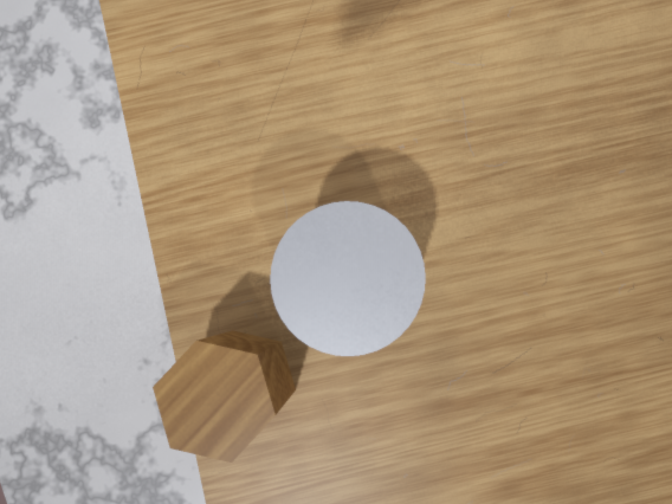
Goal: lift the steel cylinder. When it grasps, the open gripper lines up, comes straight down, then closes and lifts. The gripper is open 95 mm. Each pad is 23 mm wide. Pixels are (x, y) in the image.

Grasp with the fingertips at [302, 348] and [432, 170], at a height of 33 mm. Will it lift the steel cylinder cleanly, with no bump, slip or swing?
Yes
